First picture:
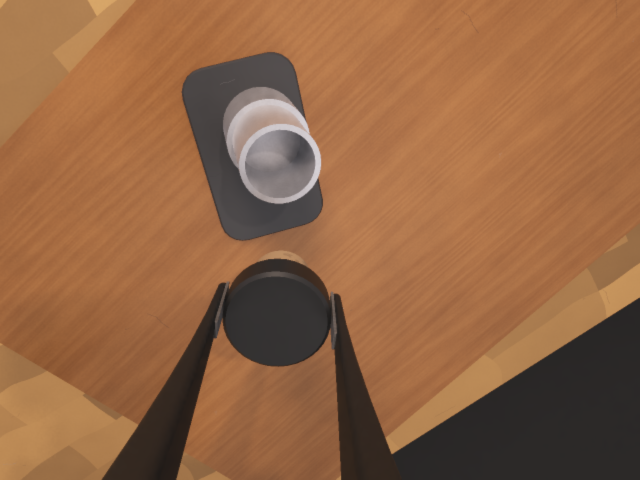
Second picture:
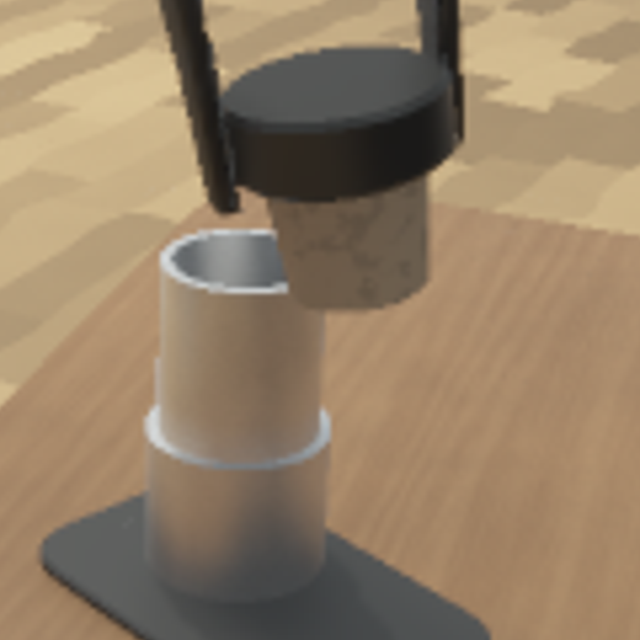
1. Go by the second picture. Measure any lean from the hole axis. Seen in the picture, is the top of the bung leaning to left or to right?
left
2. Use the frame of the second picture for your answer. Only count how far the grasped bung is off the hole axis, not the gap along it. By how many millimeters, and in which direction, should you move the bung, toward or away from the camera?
30.6 mm away from the camera
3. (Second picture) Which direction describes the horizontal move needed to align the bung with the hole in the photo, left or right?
Left
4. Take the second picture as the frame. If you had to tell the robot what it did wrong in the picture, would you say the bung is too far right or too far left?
I'd say it's too far right.
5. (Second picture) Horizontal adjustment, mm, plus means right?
-16.7 mm
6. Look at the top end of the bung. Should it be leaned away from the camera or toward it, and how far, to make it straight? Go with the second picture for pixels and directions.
Away from the camera, 3 degrees
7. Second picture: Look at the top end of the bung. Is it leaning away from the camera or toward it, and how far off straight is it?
Toward the camera, 3 degrees
